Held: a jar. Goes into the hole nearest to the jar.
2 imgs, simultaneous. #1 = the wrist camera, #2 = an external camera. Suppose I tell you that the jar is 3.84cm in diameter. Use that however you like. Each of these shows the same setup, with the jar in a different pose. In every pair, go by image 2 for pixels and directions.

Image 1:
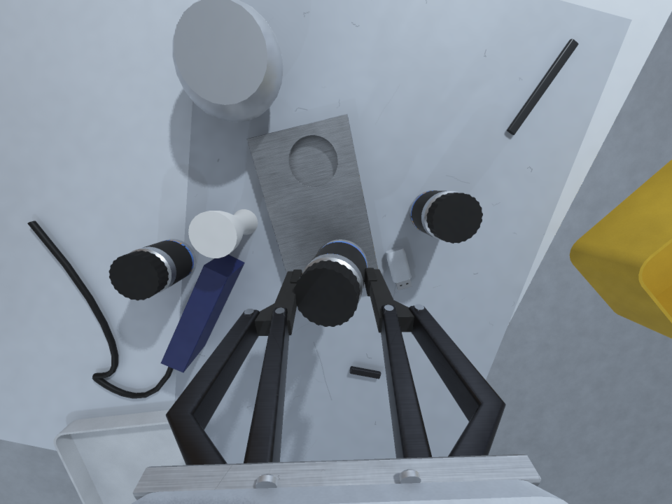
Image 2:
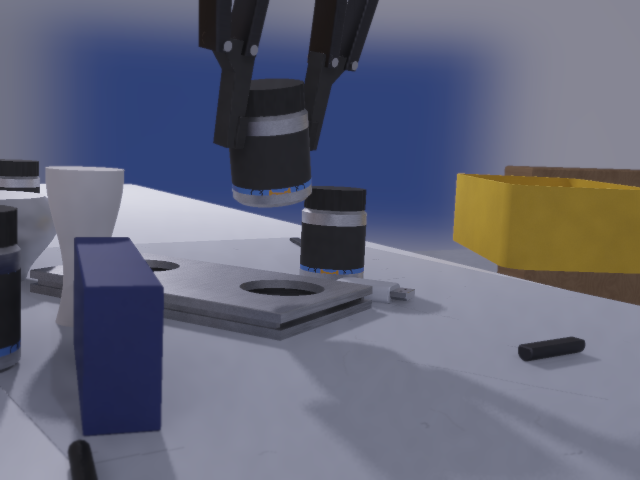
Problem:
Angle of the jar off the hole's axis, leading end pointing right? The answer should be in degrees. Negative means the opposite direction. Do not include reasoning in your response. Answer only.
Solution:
6
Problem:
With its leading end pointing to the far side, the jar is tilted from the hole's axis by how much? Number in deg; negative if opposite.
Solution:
12
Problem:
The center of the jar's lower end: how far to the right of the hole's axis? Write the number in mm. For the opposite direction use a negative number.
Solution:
-6.2
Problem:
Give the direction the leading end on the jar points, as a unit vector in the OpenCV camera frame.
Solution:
[0.05, 0.94, 0.33]
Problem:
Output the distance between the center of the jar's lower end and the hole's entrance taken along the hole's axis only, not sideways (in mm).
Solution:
42.5 mm

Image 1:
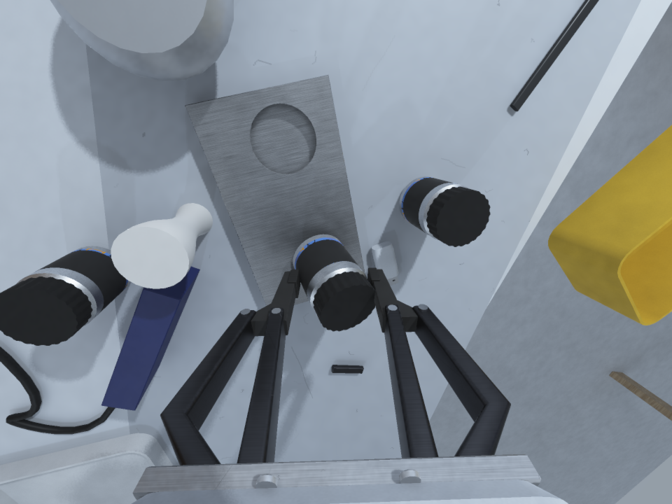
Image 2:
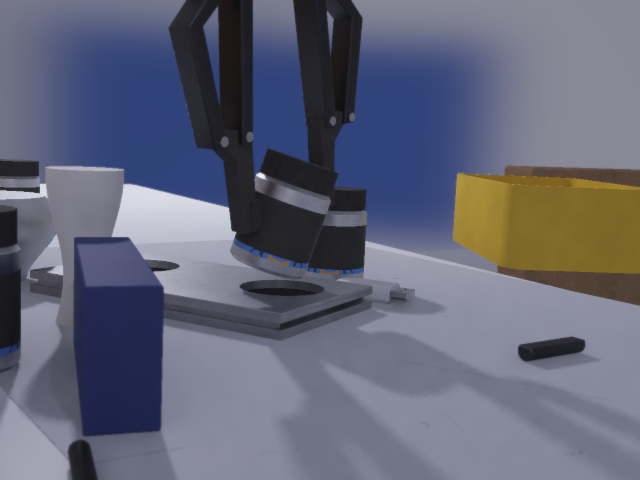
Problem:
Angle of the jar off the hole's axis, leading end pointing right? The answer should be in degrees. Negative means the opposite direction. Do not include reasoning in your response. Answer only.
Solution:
-17
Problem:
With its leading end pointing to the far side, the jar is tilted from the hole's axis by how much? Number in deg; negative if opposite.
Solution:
0
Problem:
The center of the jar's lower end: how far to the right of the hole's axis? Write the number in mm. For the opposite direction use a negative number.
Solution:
-8.2
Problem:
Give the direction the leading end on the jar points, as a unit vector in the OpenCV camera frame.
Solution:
[-0.33, 0.94, 0.10]
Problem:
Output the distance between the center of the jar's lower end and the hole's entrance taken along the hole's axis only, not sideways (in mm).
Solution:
8.6 mm

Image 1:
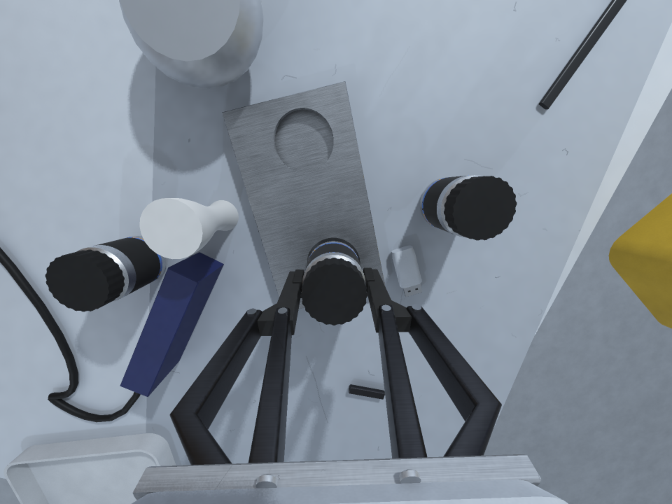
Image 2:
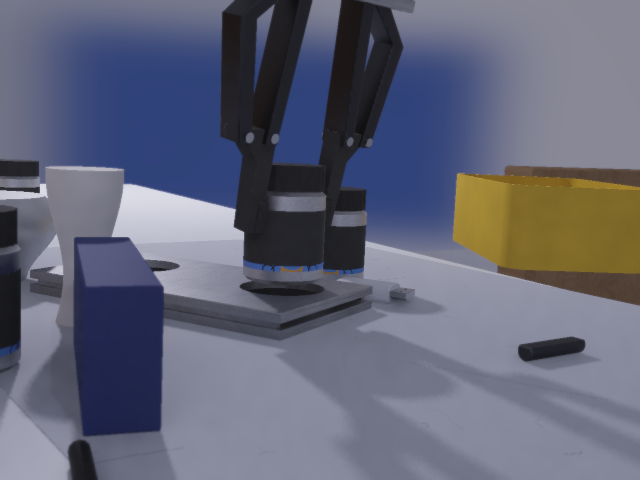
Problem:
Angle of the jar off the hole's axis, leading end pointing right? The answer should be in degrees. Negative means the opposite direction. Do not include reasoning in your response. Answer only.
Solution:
0
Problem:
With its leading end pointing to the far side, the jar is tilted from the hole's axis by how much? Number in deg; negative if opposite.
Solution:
0
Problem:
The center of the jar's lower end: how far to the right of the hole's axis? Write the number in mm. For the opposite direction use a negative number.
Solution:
0.0
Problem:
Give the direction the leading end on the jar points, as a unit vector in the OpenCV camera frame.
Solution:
[-0.05, 0.99, 0.12]
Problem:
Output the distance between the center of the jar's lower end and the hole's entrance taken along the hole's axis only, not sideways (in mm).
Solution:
4.4 mm

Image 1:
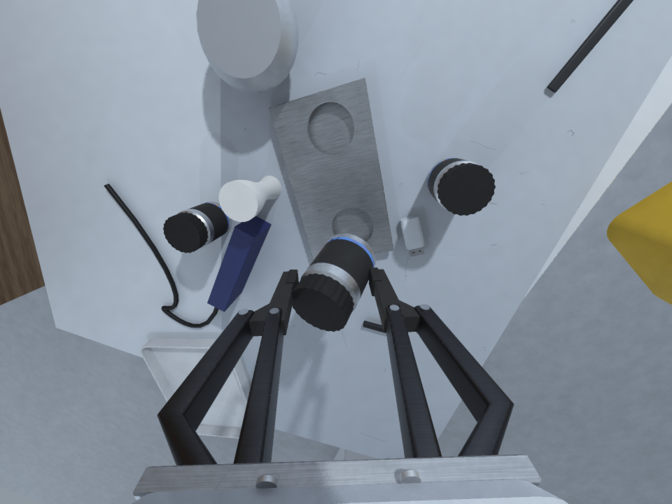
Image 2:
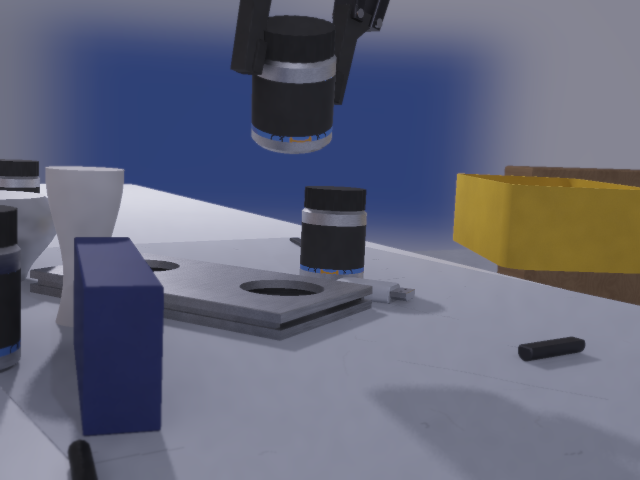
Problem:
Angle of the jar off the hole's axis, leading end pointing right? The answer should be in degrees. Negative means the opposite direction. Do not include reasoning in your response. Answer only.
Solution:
0
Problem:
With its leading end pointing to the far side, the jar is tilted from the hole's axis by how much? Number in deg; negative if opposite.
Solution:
22
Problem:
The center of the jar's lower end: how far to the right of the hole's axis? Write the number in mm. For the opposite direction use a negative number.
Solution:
1.6
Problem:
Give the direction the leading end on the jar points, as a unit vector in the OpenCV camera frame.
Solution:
[-0.05, 0.87, 0.48]
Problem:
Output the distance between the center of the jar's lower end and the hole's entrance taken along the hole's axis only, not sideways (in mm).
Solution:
70.7 mm
